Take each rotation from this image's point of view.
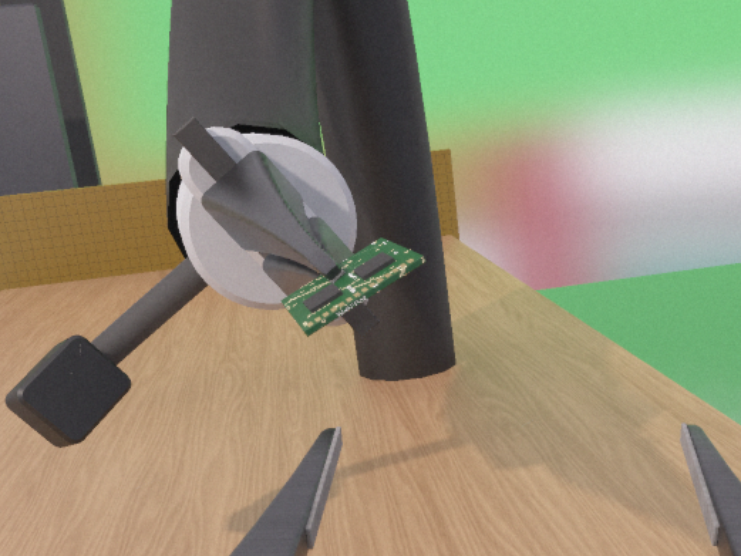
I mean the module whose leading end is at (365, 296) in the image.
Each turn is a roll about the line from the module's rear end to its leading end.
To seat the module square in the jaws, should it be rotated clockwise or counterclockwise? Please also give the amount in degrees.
10.3° counterclockwise
